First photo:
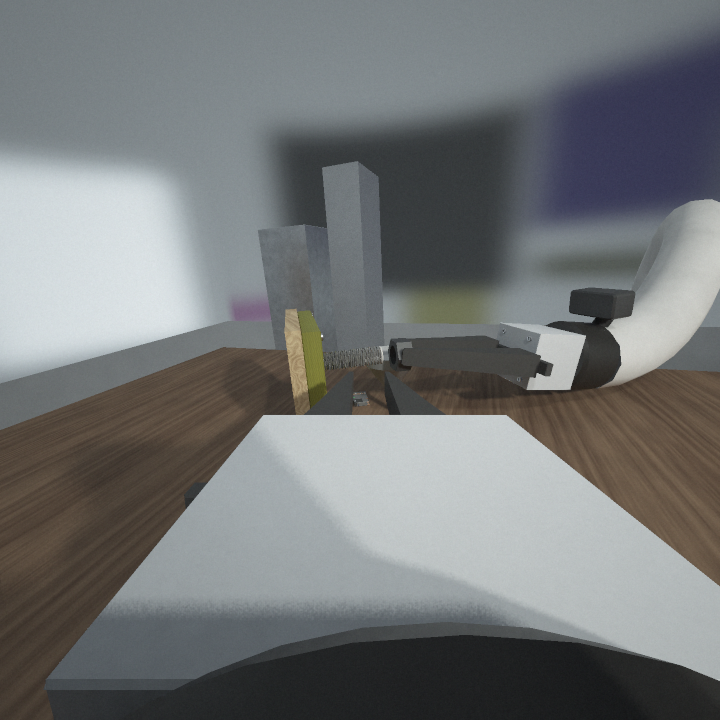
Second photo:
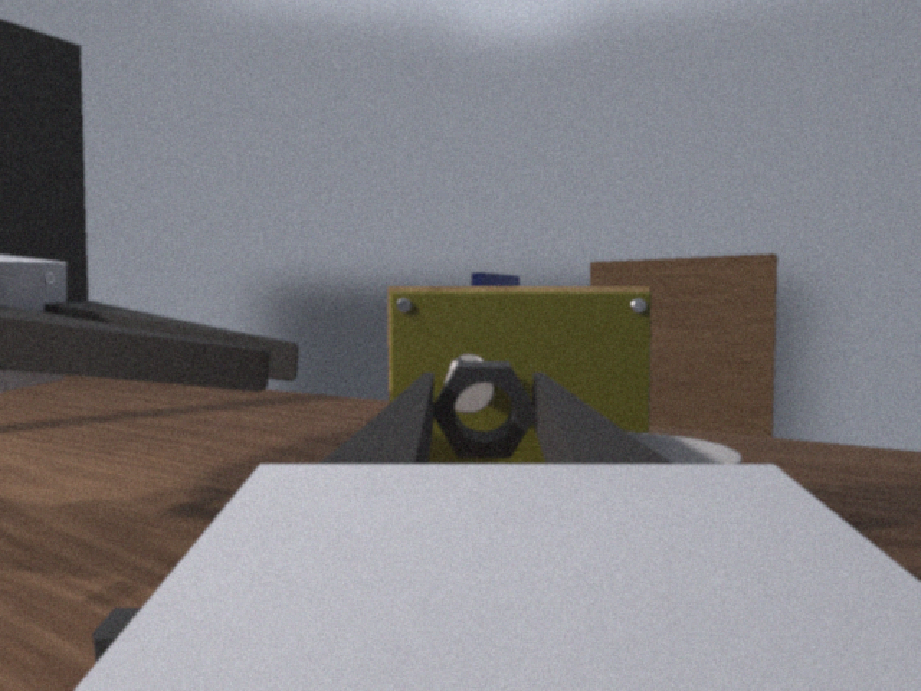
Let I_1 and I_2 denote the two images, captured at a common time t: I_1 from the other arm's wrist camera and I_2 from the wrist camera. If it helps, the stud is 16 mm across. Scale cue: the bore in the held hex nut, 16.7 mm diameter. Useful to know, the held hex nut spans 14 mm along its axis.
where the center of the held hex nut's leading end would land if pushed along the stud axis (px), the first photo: (379, 356)
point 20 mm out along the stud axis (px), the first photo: (403, 351)
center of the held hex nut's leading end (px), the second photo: (483, 403)
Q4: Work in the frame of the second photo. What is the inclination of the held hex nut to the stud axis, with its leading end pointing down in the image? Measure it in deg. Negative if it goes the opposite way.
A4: -2
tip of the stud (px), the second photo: (469, 389)
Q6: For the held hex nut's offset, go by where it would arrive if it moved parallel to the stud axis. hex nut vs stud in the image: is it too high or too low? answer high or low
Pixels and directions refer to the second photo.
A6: low
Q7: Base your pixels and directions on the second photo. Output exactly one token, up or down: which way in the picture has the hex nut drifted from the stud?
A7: down
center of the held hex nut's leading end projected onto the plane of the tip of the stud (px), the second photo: (482, 398)
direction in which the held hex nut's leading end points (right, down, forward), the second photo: [0.00, -0.10, 1.00]
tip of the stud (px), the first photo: (380, 354)
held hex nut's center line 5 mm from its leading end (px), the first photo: (398, 354)
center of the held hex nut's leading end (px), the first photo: (392, 355)
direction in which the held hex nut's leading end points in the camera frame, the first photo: [-0.98, 0.08, -0.21]
